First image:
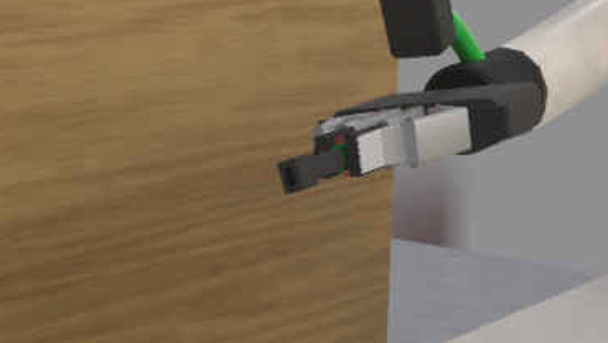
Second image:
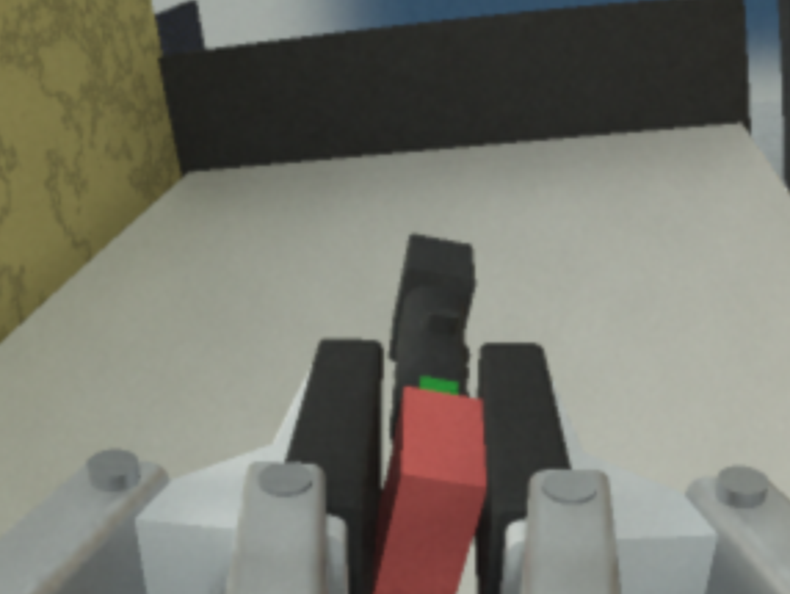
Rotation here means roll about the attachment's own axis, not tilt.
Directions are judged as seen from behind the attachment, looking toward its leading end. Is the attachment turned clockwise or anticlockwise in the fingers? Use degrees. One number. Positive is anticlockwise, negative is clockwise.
-10
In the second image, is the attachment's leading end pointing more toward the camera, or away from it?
Away
